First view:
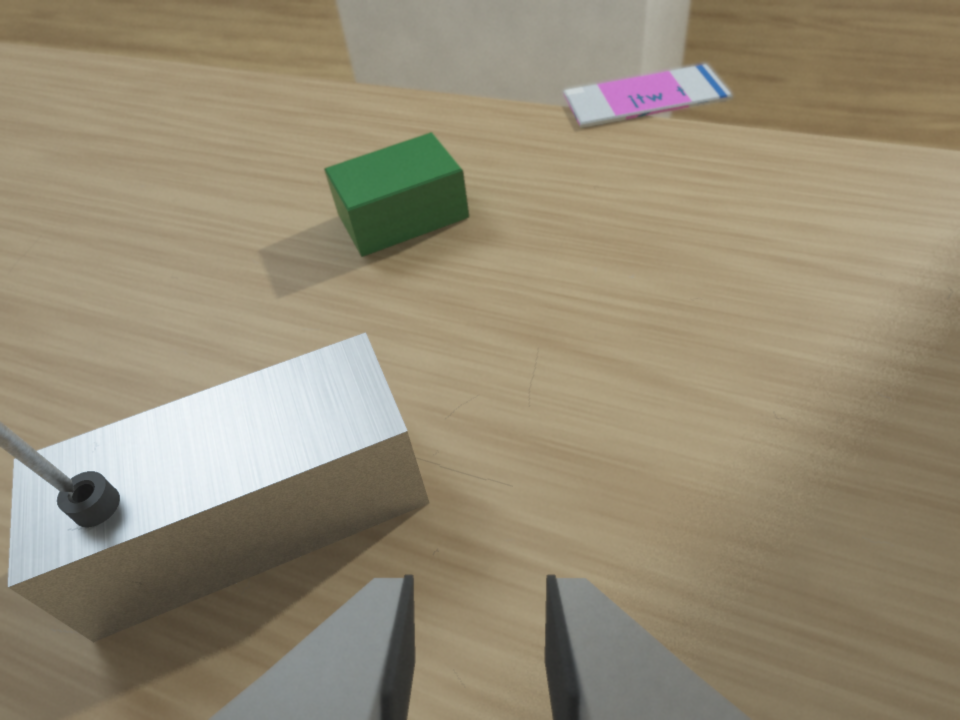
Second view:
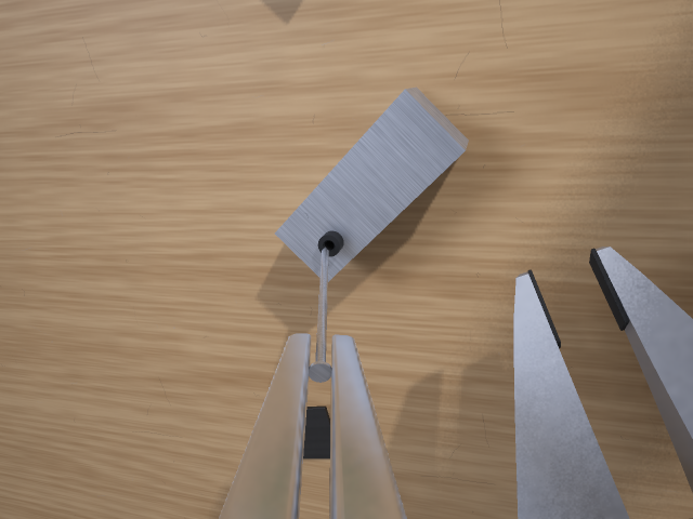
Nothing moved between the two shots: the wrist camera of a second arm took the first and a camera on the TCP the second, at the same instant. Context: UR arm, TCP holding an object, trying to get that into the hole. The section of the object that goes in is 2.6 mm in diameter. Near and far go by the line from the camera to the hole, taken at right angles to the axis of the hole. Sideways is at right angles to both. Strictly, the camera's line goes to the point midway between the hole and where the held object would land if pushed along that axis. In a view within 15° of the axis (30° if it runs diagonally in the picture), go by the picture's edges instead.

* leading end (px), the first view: (72,491)
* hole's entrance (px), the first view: (81,491)
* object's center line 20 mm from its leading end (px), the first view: (22,451)
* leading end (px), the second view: (325,247)
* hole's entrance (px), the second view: (328,246)
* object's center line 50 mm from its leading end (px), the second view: (322,321)
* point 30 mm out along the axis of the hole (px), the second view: (300,275)
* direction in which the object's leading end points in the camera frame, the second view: [-0.02, -0.44, 0.90]
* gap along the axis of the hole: 0 mm
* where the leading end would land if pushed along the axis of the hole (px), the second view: (325,247)
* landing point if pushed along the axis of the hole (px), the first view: (73,491)

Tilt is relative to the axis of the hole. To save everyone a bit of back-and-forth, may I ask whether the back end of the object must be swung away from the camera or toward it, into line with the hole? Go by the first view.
Away

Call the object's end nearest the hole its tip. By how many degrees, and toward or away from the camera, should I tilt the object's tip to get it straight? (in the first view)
17 degrees, toward the camera.

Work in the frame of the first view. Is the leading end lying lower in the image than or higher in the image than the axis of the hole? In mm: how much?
lower, 1 mm

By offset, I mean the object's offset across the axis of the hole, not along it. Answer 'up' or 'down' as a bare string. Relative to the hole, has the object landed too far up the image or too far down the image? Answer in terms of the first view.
down

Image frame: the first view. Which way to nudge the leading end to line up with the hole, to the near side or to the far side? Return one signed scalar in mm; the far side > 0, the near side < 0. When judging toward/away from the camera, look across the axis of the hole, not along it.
-1

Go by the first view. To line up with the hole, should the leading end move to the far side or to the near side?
near side

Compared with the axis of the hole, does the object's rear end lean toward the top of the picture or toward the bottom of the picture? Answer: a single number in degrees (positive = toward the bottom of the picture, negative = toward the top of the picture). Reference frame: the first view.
2

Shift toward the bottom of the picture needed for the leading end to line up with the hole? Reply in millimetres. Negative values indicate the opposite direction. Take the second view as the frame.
-1
